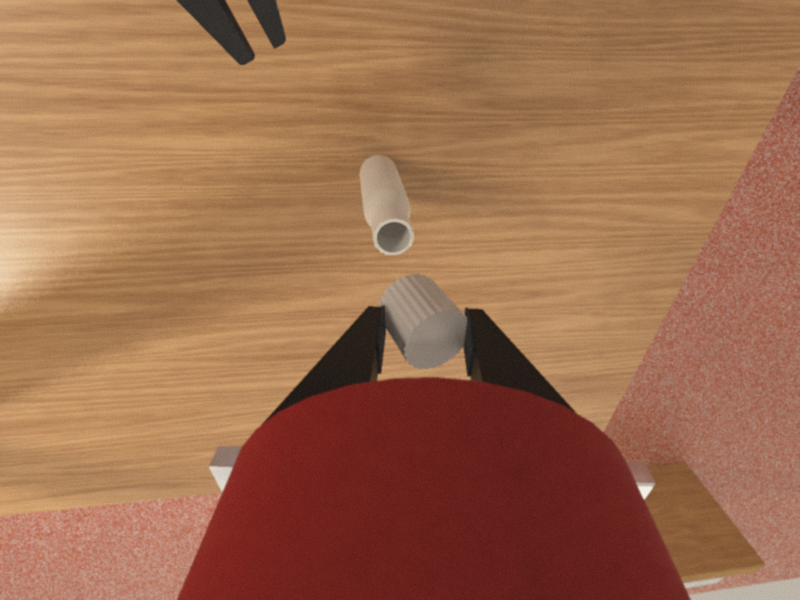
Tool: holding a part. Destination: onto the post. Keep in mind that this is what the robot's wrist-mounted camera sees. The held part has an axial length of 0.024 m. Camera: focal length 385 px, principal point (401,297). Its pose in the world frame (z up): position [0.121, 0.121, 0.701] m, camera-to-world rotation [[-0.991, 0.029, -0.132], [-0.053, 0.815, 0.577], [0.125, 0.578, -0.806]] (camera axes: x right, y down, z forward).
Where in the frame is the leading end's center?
(408,302)
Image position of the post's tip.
(393,237)
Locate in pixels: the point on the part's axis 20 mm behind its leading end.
(432,334)
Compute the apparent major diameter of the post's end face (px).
41 px
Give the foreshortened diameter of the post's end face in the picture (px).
37 px
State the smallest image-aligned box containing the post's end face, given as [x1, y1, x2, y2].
[373, 218, 413, 255]
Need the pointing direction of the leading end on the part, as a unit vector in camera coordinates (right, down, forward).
[-0.40, -0.54, 0.74]
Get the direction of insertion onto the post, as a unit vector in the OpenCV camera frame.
[-0.12, -0.58, 0.81]
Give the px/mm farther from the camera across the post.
2.0
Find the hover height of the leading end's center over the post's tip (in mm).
40.0 mm
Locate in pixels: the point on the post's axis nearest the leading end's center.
(405,286)
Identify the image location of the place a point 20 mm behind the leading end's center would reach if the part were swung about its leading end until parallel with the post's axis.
(416,336)
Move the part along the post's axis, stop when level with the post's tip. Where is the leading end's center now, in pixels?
(396,251)
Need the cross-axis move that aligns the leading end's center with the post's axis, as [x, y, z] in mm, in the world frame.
[1.7, -7.3, 0.0]
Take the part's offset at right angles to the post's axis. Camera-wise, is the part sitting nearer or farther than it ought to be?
farther
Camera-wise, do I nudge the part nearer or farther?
nearer
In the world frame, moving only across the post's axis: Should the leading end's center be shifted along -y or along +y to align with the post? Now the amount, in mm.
-y, 7.3 mm
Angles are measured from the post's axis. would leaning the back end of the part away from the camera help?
no
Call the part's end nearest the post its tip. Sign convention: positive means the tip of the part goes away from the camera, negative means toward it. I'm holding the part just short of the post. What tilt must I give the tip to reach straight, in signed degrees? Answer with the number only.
3
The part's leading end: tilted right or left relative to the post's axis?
Left
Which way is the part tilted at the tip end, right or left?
Left
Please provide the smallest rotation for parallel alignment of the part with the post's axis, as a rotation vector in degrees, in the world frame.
[-1, 16, 0]
